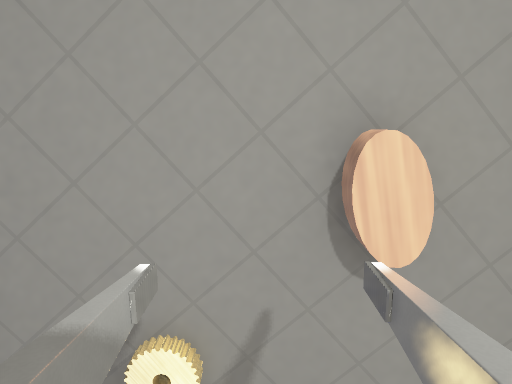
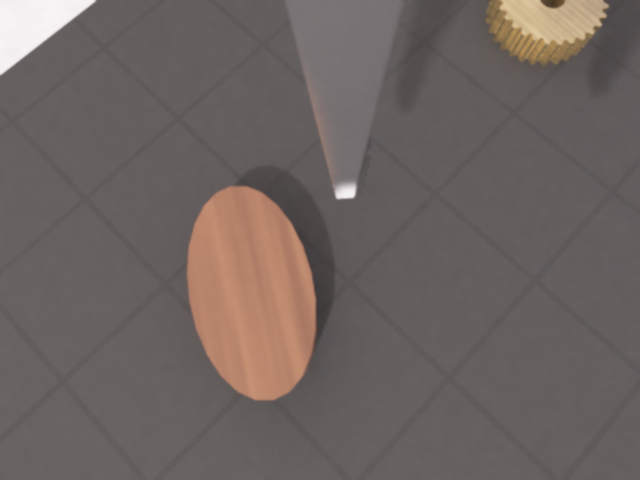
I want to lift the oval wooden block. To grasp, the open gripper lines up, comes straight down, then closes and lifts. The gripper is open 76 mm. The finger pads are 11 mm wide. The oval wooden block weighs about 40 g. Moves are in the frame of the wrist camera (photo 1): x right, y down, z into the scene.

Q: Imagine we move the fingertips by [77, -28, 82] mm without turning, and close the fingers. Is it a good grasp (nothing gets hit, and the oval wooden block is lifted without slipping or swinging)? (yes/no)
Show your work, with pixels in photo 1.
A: Open fingertips: [322, 196] and [447, 195]
Their height above the table: 5 mm
Way in: clear.
The fingers overlap it by 20 mm from their tips.
Width at the pads: 44 mm
Once gripped, the pads press on it head-on.
Weight: about 40 g
Center of mass: [385, 197], 1 mm horizontally from the middle of where it's gripped
The pads can hold that.
Answer: yes
